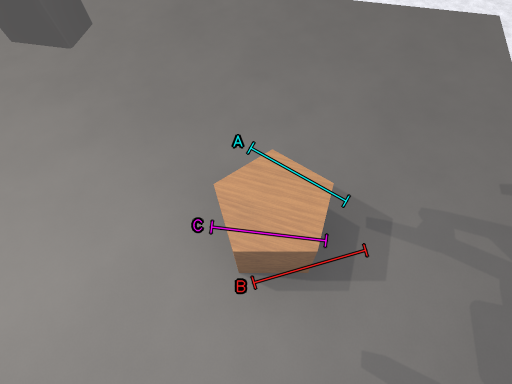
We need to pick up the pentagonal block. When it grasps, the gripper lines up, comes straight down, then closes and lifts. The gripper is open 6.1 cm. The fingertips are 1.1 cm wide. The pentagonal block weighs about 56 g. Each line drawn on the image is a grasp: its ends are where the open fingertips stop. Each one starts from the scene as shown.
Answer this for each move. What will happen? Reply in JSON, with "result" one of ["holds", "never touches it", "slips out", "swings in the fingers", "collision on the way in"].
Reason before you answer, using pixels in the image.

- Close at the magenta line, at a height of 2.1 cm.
Open fingertips: (211, 227) and (325, 240)
Way in: clear.
The fingers overlap it by 1.5 cm from their tips.
Width at the pads: 5.1 cm
Once gripped, the pads press on it about 20° from head-on.
Weight: about 56 g
Center of mass: (272, 216), 1.2 cm horizontally from the middle of where it's gripped
The pads can hold that.
Answer: {"result": "holds"}

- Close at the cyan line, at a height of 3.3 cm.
Open fingertips: (250, 148) and (346, 201)
Way in: clear.
The fingers overlap it by 0.3 cm from their tips.
Width at the pads: 4.3 cm
Once gripped, the pads press on it about 20° from head-on.
Weight: about 56 g
Center of mass: (272, 216), 2.3 cm horizontally from the middle of where it's gripped
The pads can hold that.
Answer: {"result": "holds"}
